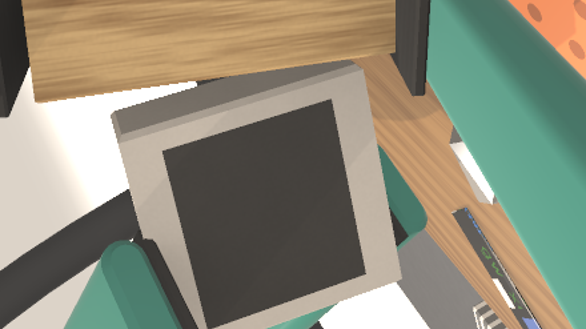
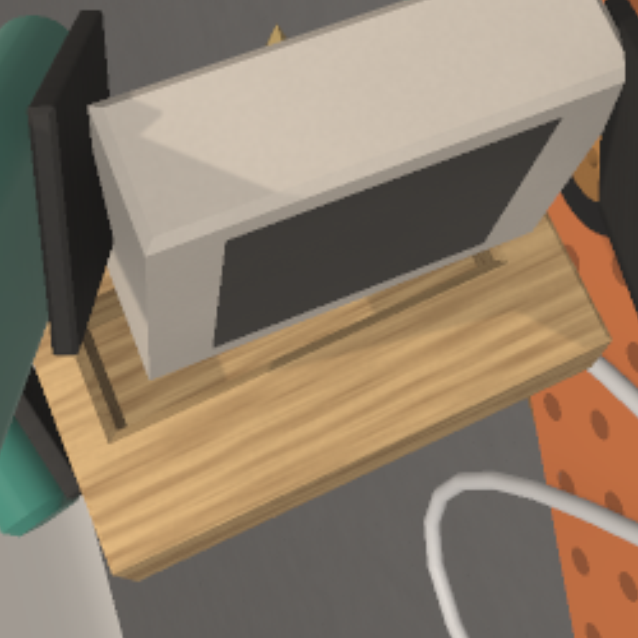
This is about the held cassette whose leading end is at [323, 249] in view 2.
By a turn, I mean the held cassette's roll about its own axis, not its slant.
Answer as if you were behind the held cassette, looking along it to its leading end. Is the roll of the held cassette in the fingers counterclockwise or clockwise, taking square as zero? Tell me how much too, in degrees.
counterclockwise, 22 degrees
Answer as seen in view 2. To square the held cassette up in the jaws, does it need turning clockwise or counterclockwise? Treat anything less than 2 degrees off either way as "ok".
clockwise
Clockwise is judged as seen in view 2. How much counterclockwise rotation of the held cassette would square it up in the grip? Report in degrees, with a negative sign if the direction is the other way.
-22
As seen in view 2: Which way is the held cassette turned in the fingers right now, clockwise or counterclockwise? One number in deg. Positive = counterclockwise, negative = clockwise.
22
